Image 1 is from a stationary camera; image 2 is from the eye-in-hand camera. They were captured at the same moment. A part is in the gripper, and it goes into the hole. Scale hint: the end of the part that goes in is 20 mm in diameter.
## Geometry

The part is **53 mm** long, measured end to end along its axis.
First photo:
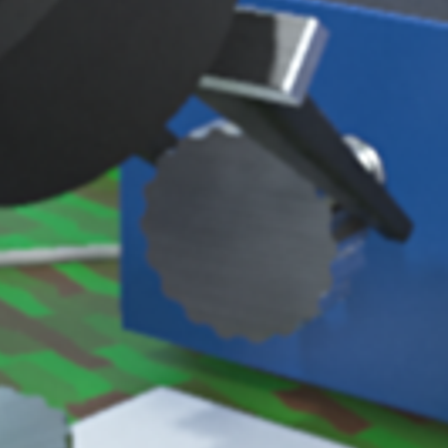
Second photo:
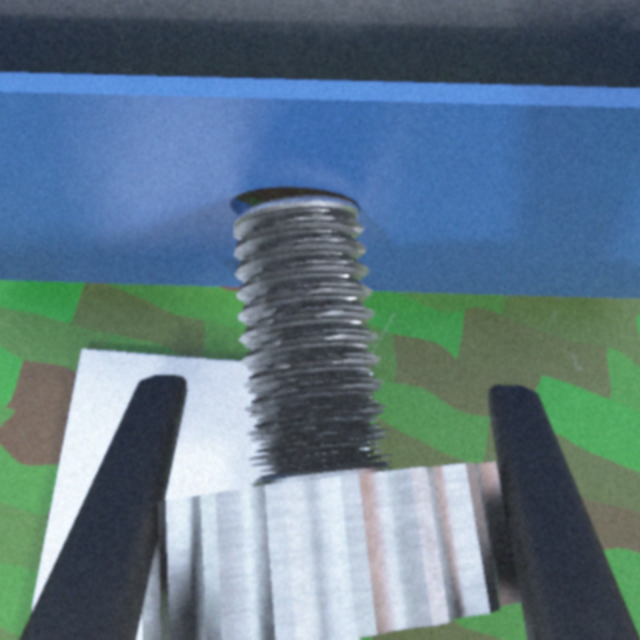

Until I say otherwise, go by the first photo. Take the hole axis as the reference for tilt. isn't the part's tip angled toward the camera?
no

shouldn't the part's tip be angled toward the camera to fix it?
yes

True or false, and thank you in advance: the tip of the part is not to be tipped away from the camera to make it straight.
True

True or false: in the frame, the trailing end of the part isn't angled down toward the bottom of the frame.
False

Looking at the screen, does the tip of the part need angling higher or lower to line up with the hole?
Lower

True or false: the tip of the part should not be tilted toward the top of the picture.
True

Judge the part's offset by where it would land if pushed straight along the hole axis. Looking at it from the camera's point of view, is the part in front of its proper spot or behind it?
front

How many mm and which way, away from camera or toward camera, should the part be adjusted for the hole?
0.6 mm away from the camera.
